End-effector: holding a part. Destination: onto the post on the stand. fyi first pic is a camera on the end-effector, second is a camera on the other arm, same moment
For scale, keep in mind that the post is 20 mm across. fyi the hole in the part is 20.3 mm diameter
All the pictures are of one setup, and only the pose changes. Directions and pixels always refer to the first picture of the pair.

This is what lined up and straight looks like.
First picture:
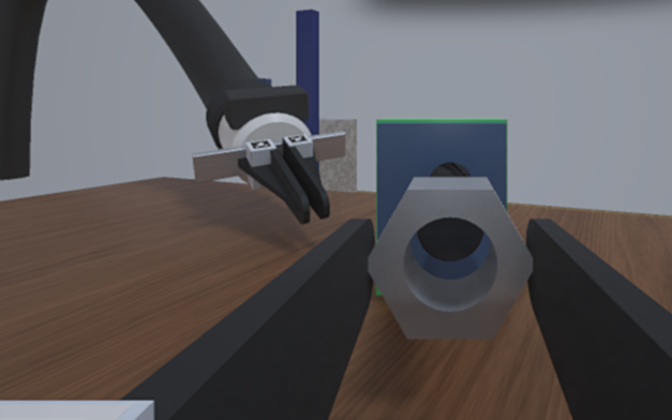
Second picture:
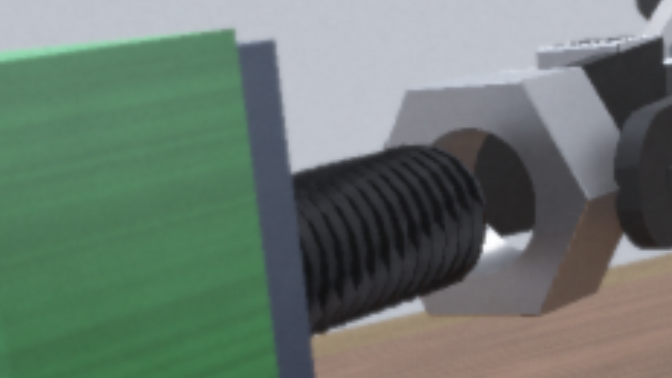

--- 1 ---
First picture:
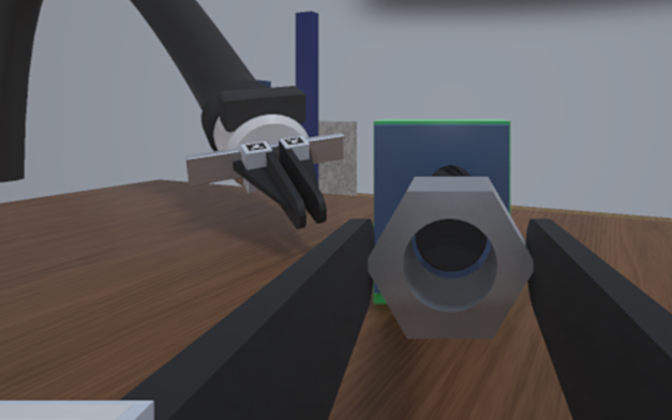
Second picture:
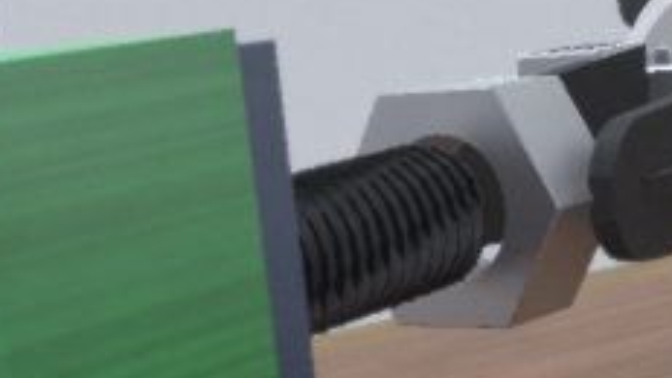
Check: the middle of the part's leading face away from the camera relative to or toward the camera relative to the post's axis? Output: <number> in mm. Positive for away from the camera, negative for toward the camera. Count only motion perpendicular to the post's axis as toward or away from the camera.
-0.1
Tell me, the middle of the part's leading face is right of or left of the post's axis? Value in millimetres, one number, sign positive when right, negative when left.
0.0
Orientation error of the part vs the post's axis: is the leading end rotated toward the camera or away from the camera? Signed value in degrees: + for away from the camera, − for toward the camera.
-2
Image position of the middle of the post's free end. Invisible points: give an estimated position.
(451, 235)
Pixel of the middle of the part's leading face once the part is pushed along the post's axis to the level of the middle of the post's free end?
(451, 235)

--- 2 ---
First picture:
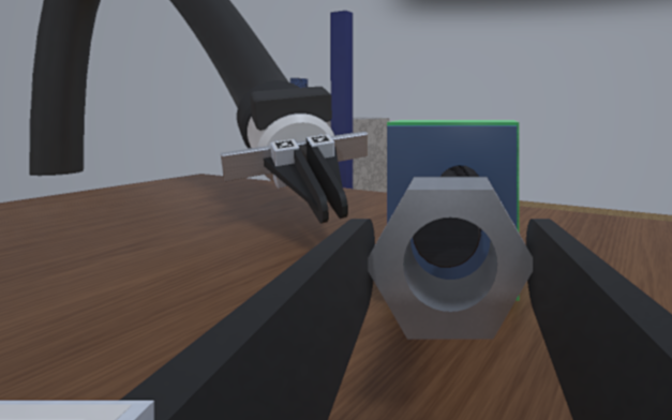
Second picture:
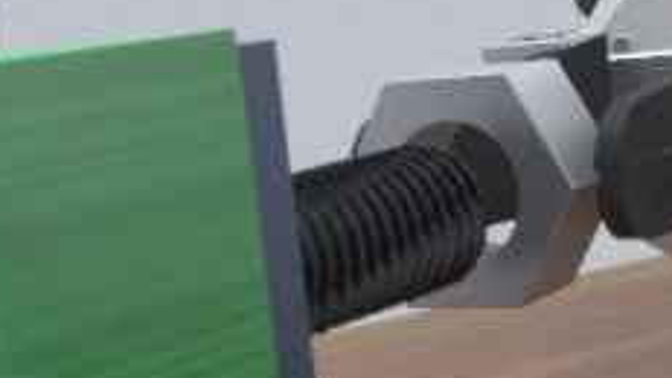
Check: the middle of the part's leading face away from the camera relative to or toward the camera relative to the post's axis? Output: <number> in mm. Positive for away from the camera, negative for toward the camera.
-1.9
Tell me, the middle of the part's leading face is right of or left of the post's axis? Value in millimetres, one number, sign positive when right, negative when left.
1.6
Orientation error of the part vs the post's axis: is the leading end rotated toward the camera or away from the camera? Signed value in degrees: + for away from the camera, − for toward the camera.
1
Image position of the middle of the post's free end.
(445, 234)
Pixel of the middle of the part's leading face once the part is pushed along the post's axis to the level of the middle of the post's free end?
(453, 229)

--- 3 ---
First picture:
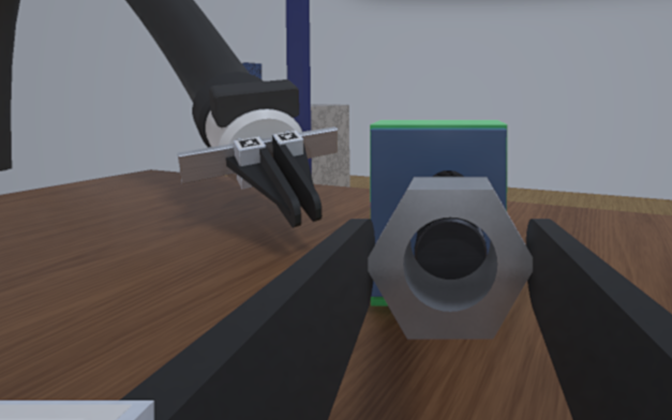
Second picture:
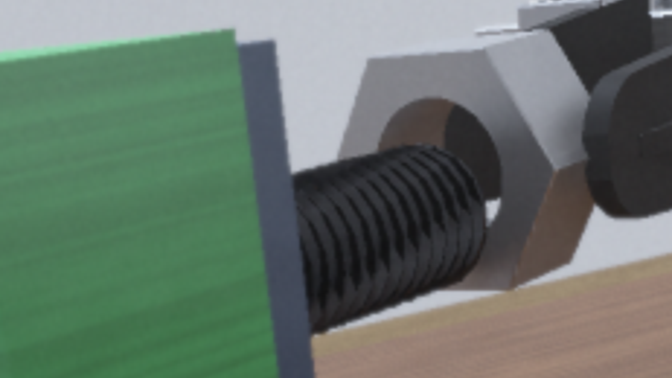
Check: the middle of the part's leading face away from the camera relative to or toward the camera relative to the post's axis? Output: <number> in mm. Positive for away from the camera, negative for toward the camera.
-5.1
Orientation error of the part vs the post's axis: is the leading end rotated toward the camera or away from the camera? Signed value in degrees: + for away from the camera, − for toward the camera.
2
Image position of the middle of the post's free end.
(451, 255)
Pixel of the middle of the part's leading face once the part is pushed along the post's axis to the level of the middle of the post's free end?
(450, 236)

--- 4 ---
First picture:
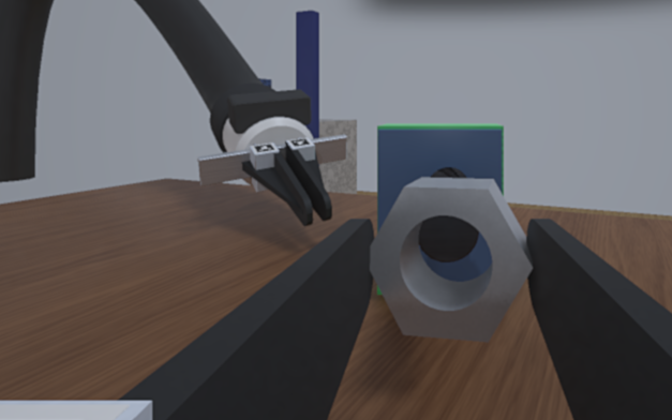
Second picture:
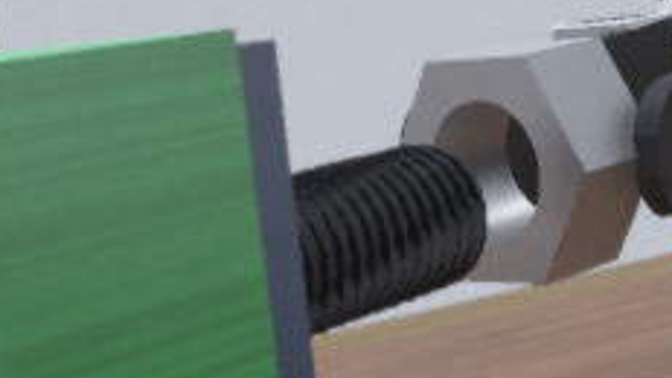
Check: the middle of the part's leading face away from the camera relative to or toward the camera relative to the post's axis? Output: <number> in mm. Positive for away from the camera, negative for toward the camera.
-3.0
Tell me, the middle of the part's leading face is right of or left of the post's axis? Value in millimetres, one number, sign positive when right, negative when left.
2.7
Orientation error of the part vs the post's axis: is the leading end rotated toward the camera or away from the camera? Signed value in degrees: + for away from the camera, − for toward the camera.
2
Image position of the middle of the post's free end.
(447, 231)
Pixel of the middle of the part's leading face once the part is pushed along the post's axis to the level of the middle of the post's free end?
(456, 221)

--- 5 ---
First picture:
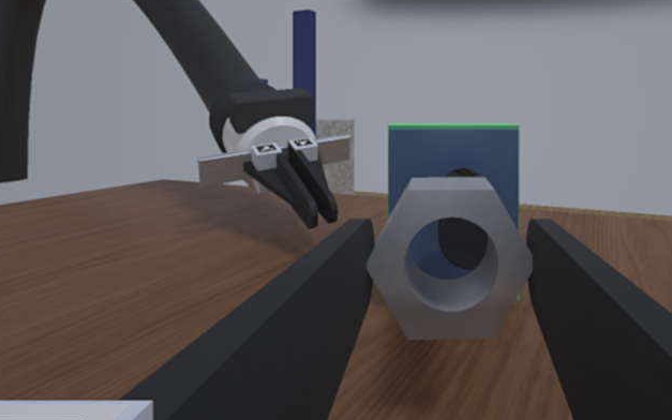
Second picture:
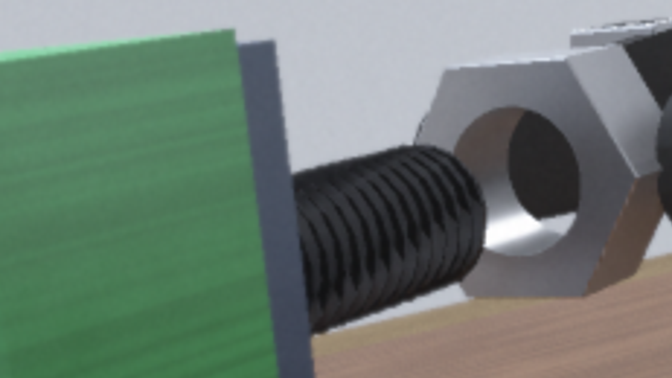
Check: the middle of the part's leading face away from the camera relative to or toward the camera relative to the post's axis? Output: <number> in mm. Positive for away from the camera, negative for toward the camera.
-3.3
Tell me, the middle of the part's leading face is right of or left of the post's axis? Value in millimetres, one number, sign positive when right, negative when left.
-6.5
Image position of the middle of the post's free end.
(472, 236)
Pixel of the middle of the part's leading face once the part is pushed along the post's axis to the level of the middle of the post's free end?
(448, 227)
